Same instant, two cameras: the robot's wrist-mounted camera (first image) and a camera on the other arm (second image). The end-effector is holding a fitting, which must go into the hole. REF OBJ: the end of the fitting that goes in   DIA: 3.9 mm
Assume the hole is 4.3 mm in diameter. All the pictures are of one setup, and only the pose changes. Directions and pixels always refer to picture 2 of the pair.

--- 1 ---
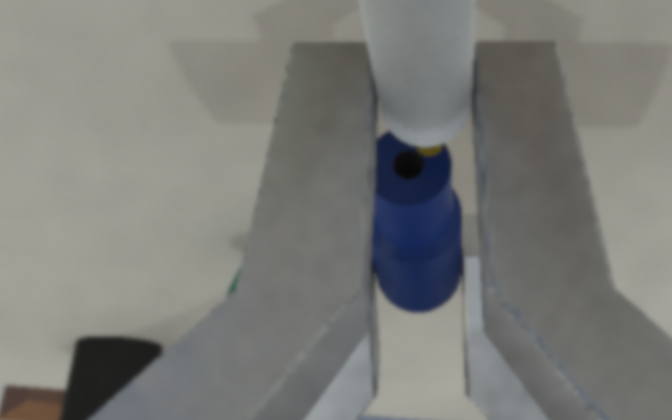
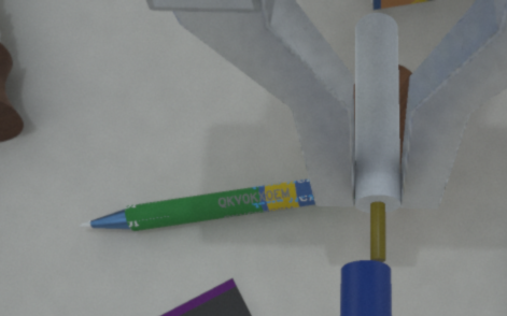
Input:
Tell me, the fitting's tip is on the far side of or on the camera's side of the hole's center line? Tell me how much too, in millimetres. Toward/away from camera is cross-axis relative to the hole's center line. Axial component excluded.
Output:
2 mm to the far side
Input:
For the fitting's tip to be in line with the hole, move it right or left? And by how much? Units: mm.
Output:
3 mm left
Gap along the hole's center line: 3 mm

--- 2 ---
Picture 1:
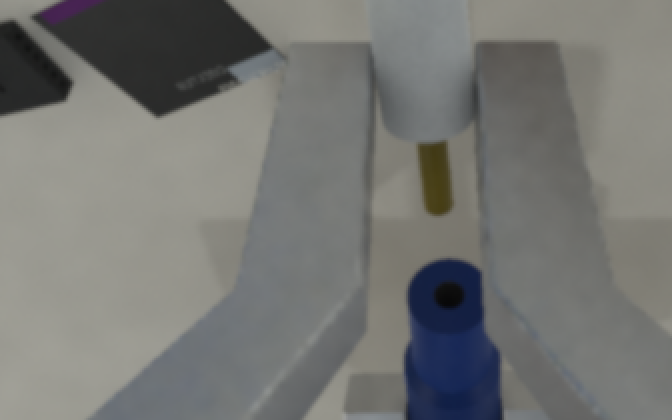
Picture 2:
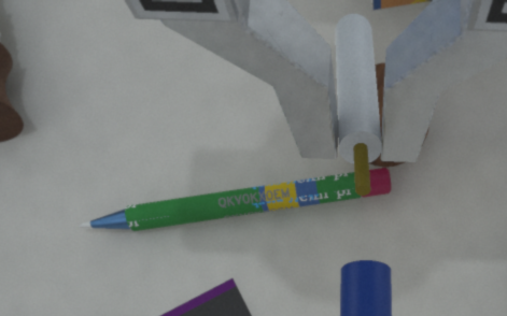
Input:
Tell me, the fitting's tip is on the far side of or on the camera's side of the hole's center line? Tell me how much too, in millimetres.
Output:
1 mm to the camera's side
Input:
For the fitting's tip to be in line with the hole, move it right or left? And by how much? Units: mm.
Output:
1 mm right
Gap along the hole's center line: 21 mm

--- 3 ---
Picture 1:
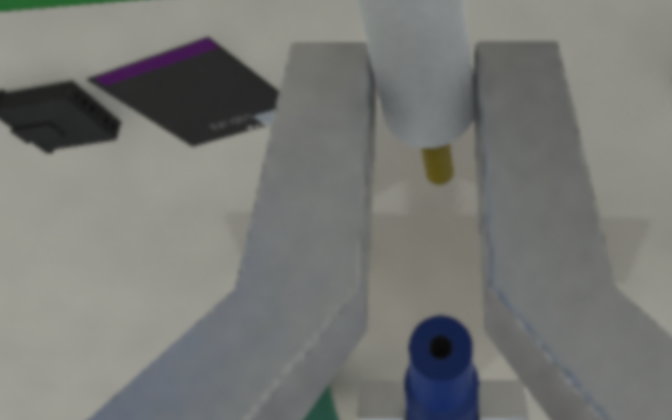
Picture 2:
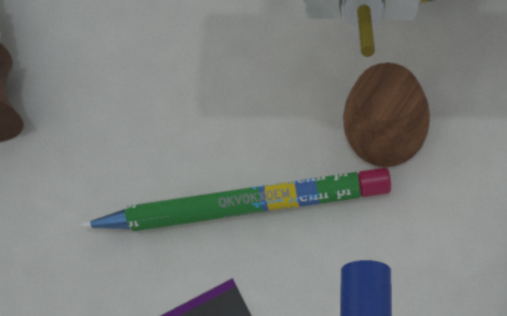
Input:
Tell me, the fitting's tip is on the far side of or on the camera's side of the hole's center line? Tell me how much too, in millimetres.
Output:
3 mm to the camera's side
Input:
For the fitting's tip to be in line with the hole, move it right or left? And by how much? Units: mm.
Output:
1 mm left
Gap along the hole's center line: 64 mm
